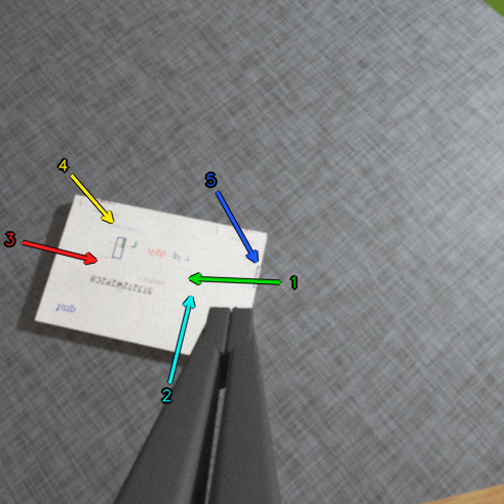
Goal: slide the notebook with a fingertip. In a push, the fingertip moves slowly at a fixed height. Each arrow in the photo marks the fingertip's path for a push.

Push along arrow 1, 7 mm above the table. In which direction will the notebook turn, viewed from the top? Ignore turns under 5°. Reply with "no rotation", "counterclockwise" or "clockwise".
no rotation
